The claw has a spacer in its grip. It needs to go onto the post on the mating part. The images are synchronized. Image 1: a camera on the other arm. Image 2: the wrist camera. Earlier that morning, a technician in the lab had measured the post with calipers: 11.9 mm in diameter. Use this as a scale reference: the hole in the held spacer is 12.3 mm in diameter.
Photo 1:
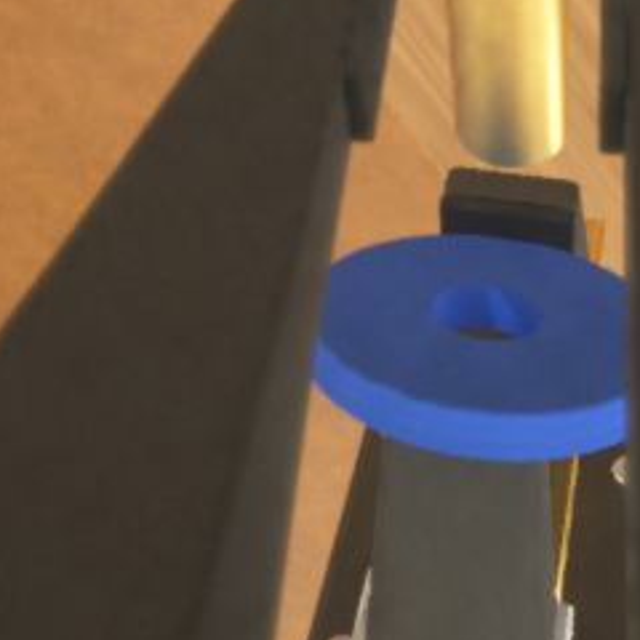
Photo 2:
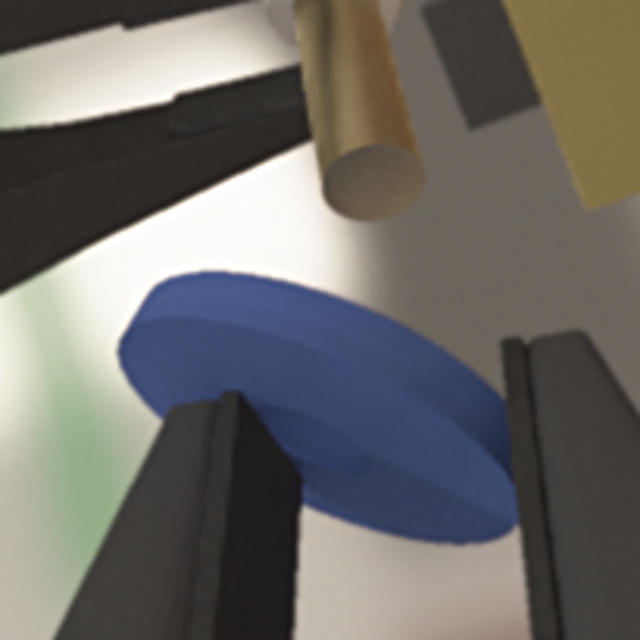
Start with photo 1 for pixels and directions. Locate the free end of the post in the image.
[511, 122]

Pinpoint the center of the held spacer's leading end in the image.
[487, 312]

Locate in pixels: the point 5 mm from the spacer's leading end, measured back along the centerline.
[483, 353]

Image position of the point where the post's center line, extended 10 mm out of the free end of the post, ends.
[513, 180]

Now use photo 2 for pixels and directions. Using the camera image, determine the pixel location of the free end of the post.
[373, 184]

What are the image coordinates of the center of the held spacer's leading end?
[332, 392]

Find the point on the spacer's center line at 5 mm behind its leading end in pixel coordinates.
[311, 439]

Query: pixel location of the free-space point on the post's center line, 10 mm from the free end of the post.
[387, 250]

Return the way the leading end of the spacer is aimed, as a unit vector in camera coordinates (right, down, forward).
[0.35, -0.72, 0.60]

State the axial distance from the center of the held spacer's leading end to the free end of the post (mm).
23.3 mm

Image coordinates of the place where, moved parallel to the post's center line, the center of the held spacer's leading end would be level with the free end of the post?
[308, 219]

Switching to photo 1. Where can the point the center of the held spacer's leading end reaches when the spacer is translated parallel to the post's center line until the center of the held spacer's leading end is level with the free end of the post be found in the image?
[479, 185]

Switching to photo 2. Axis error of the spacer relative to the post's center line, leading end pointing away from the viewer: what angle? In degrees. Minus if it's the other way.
-9

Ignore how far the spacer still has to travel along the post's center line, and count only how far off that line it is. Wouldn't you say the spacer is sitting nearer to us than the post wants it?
No

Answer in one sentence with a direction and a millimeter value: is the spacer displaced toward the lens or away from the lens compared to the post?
It is displaced 3.7 mm away from the lens.

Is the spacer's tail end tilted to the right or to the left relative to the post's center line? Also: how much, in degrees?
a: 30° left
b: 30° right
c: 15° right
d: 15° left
a

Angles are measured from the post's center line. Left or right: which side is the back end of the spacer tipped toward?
Left

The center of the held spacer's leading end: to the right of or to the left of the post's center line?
Left

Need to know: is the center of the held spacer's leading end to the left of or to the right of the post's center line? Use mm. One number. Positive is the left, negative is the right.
+7.9
